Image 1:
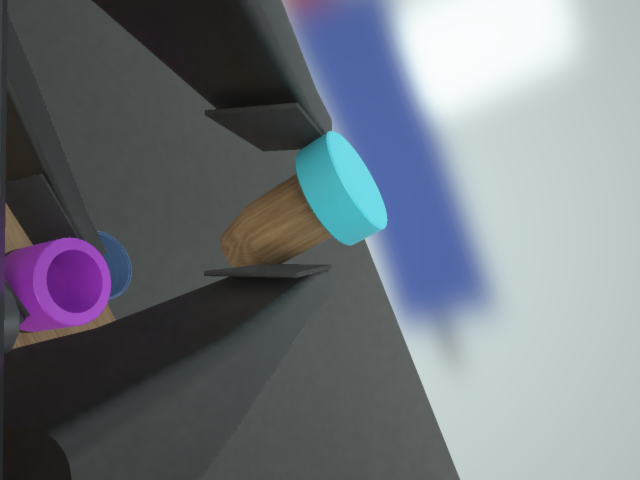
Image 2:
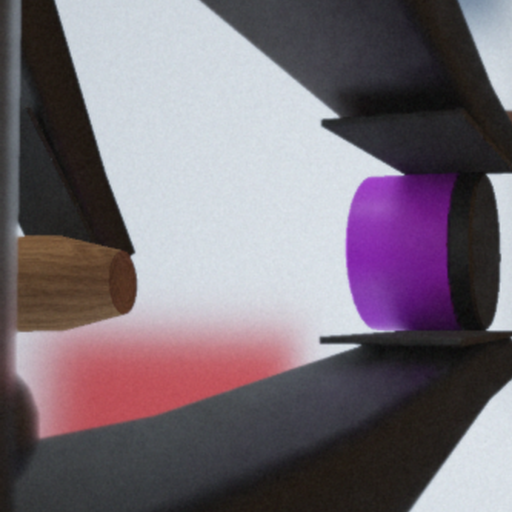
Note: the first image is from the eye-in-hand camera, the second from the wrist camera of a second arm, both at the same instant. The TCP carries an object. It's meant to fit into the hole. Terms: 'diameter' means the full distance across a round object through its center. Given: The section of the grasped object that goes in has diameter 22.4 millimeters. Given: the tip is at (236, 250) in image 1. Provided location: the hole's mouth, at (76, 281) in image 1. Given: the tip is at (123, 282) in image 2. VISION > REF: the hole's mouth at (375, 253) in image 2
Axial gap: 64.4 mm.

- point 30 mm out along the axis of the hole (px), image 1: (141, 268)
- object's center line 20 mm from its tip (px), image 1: (282, 224)
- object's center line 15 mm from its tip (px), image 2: (56, 283)
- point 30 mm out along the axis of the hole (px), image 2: (248, 255)
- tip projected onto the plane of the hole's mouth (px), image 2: (380, 281)
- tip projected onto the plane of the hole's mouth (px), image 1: (90, 278)

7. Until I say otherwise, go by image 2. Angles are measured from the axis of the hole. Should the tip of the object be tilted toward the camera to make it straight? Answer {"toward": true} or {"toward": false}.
{"toward": true}

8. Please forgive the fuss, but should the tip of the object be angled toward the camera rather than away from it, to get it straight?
Yes

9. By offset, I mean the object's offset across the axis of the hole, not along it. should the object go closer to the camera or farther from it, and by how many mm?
closer to the camera, 2.4 mm
